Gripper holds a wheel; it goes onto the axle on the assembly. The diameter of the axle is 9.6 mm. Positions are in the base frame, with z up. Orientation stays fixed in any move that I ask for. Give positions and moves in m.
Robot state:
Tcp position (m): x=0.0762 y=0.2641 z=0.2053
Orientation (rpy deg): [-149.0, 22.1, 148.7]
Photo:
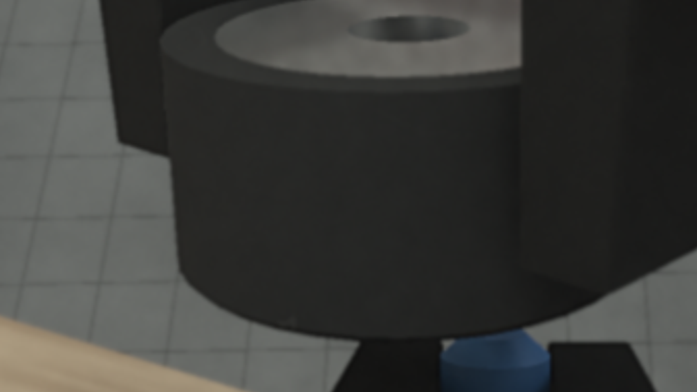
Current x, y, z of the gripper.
x=0.0762 y=0.2641 z=0.2053
